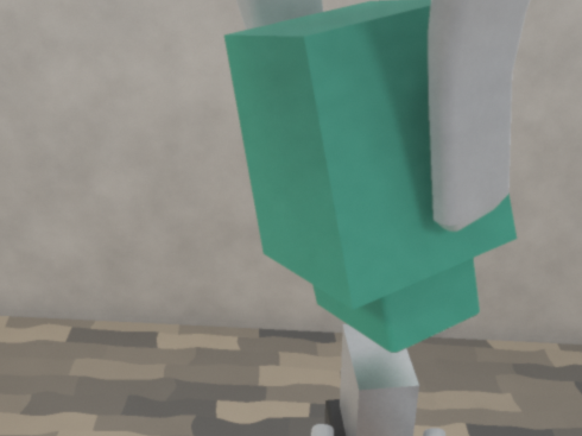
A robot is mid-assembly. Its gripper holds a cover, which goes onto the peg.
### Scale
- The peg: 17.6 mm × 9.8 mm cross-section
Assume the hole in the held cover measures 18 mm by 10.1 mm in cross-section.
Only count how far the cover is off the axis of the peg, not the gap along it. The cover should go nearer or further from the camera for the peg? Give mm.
Further, 2.6 mm.

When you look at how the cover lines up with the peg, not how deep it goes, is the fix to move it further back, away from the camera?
Yes

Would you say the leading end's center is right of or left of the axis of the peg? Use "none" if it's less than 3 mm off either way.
none

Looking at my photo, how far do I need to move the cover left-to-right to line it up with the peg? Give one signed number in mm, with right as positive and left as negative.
-1.9 mm

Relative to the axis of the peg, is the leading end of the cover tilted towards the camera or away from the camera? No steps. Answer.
towards

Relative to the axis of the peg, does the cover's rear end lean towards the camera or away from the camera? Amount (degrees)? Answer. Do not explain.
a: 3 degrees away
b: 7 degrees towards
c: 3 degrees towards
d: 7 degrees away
d

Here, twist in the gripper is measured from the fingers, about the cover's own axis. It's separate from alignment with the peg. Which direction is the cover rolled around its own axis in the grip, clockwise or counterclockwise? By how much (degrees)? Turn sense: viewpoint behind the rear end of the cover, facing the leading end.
11 degrees clockwise

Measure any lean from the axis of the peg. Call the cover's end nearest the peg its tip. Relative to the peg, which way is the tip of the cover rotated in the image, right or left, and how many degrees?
Right, 13 degrees

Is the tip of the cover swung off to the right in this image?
Yes.

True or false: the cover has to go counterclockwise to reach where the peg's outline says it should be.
False.

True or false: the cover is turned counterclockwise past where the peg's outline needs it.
True
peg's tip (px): [379, 353]
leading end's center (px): [394, 308]
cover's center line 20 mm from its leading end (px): [372, 186]
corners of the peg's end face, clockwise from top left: [342, 324], [396, 321], [419, 385], [358, 390]
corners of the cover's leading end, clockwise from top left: [314, 304], [395, 270], [483, 313], [392, 356]
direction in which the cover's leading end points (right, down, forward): [0.17, 0.88, 0.44]
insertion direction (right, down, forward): [-0.06, 0.83, 0.56]
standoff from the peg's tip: 11.2 mm
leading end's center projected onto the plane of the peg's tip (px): [389, 363]
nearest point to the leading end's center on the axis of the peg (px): [383, 298]
